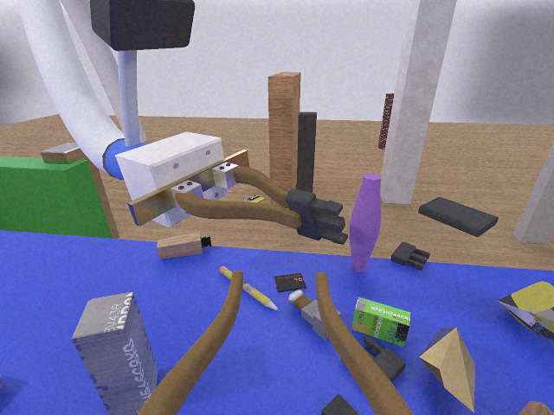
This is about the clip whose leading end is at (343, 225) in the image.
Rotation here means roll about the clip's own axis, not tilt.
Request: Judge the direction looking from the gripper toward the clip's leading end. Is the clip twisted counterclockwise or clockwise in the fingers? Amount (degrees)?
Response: clockwise, 17.7°

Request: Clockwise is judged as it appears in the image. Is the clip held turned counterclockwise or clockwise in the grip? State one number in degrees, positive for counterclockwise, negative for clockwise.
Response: 17.7

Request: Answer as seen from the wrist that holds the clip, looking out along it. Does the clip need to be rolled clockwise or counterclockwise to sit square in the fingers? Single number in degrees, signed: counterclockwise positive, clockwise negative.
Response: 17.7
